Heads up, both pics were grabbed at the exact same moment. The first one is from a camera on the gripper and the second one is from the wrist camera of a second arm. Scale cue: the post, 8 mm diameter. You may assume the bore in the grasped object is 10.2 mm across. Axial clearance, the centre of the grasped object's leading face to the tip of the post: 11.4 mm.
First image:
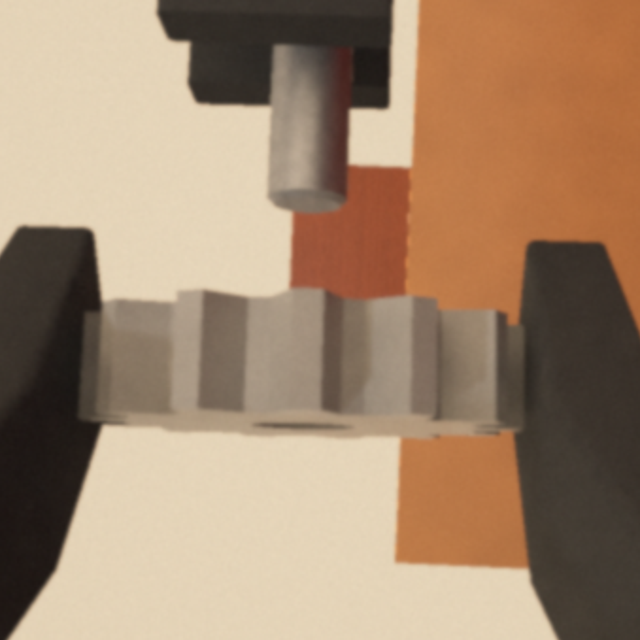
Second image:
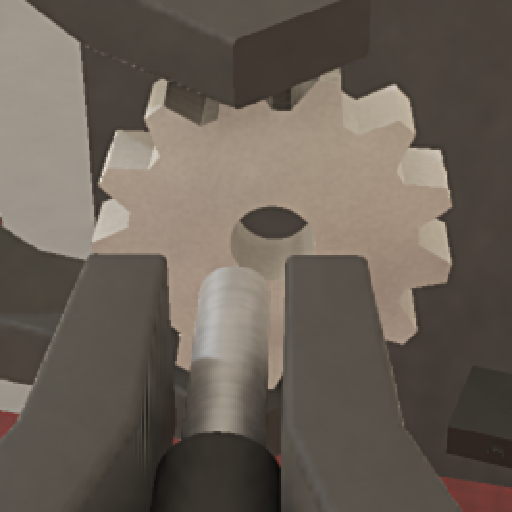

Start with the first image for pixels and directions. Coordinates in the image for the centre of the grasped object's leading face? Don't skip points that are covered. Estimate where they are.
(306, 324)

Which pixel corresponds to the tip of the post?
(306, 205)

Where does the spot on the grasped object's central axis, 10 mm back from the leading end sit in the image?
(303, 424)

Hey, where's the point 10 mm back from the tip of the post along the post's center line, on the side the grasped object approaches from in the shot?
(302, 305)

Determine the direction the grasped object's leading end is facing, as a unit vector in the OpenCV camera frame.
[0.02, -0.98, 0.18]

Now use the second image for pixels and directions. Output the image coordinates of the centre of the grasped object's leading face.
(272, 243)

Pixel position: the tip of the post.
(235, 293)

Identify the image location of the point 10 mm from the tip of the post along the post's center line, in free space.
(239, 248)

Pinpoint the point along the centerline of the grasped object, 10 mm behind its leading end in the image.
(274, 204)

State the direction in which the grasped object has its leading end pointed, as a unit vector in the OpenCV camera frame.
[-0.03, 0.52, -0.85]

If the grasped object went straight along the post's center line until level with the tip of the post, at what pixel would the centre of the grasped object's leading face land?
(270, 295)

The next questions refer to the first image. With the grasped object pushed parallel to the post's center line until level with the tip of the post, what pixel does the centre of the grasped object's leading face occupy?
(310, 214)

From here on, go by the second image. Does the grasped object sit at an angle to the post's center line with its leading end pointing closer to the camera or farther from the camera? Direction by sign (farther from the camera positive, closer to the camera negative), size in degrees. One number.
-0.5

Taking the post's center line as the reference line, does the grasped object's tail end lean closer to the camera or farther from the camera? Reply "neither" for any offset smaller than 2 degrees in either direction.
neither
